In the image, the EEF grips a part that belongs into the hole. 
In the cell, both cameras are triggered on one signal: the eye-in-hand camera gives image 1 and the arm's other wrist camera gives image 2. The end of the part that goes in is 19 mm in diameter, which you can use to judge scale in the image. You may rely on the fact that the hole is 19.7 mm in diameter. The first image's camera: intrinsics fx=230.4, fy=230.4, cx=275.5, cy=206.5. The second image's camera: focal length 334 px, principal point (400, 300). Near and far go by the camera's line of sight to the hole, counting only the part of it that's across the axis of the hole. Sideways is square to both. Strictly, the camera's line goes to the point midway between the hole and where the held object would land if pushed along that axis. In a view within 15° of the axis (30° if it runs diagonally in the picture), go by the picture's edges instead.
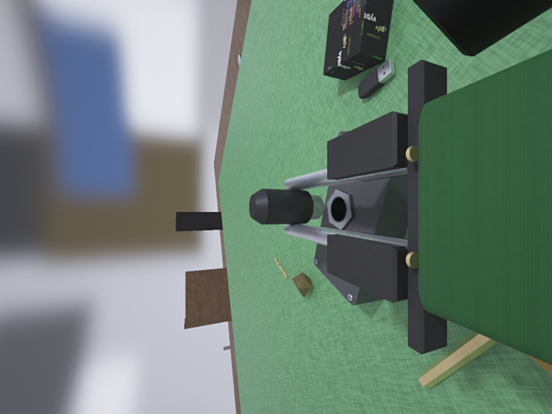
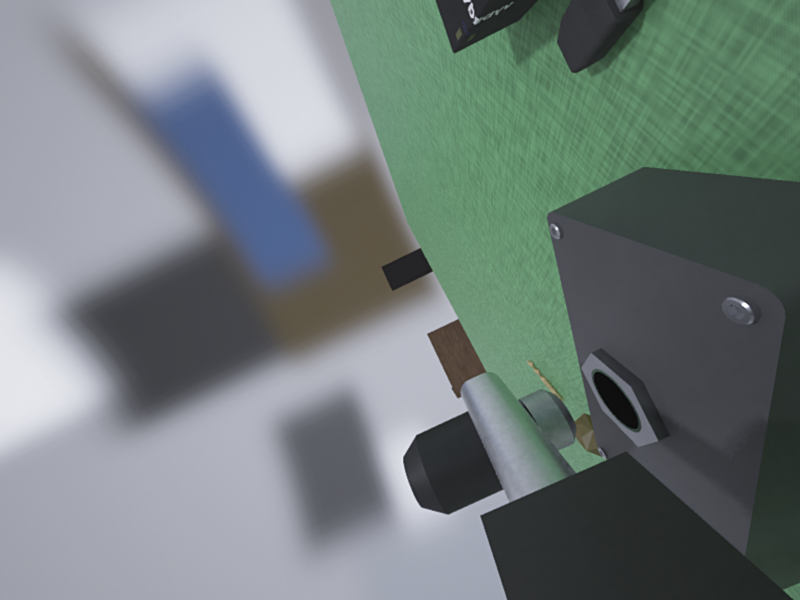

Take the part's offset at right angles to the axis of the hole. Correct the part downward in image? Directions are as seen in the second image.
Yes

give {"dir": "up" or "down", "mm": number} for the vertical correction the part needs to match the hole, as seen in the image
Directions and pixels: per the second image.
{"dir": "down", "mm": 2.8}
